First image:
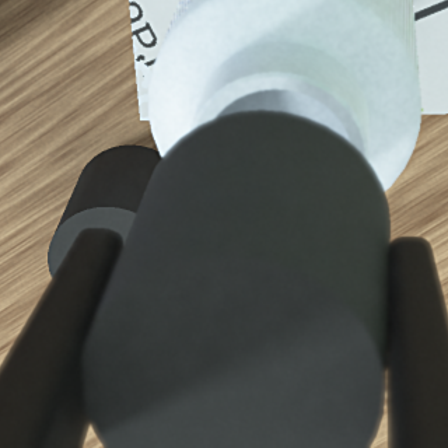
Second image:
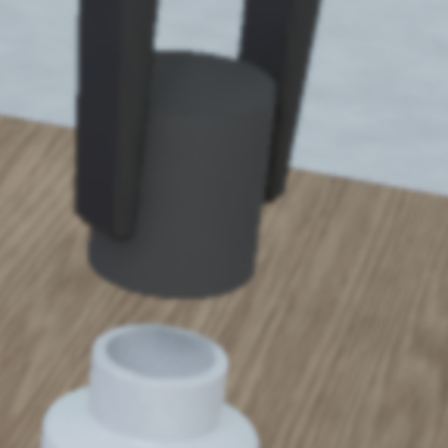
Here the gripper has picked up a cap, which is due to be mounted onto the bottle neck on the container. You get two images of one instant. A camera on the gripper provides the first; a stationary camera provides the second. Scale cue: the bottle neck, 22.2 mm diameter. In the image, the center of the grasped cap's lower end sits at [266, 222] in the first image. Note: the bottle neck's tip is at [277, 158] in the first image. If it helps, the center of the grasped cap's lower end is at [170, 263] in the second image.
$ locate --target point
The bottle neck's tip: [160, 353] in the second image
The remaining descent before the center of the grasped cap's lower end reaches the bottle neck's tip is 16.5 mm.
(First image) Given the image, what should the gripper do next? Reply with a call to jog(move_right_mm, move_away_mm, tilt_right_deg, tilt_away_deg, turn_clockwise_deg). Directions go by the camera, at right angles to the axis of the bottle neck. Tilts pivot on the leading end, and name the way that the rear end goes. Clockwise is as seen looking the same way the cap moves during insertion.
jog(0.1, 0.0, 2, 0, 0)
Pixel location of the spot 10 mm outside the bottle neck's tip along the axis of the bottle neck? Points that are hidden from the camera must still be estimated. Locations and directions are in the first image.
[271, 195]
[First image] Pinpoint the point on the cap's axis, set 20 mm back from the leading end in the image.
[246, 320]
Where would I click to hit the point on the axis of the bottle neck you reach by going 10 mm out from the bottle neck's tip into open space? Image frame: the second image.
[167, 298]
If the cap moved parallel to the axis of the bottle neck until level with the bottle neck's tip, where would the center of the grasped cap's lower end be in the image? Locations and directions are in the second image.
[160, 353]
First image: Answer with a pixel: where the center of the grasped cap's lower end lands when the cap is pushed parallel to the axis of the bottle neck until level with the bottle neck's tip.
[276, 158]
